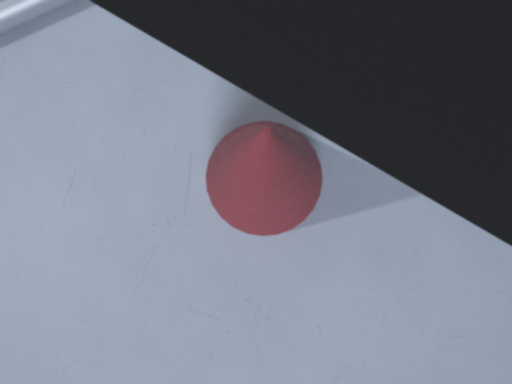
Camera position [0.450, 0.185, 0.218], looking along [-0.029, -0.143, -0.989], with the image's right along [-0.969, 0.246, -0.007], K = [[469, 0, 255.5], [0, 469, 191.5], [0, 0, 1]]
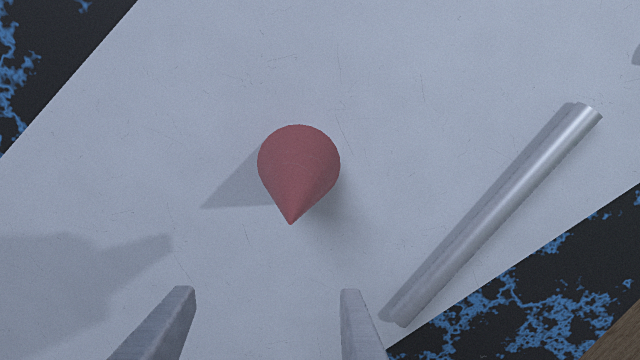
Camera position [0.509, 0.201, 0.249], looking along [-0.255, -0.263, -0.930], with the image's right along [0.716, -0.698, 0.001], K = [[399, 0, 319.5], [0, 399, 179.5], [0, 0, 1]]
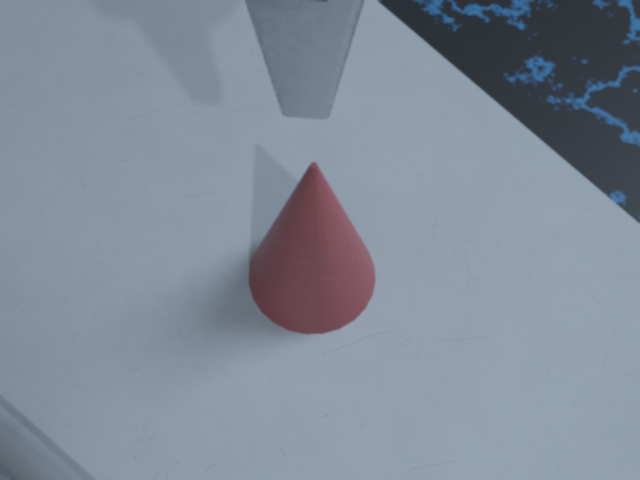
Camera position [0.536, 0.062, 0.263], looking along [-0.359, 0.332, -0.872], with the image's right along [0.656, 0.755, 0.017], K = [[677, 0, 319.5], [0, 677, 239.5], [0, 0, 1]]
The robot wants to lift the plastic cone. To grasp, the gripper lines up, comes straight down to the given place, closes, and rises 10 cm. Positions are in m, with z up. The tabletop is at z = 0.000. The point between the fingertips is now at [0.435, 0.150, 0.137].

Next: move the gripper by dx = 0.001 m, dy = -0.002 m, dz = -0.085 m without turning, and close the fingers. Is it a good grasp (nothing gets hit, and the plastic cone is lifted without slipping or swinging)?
Yes.

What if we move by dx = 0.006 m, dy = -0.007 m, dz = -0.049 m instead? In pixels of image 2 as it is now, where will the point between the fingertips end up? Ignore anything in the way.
[301, 232]

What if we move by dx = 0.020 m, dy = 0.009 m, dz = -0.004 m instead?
[291, 241]

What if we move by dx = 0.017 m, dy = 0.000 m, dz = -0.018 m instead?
[304, 242]

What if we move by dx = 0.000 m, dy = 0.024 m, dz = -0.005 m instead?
[216, 248]
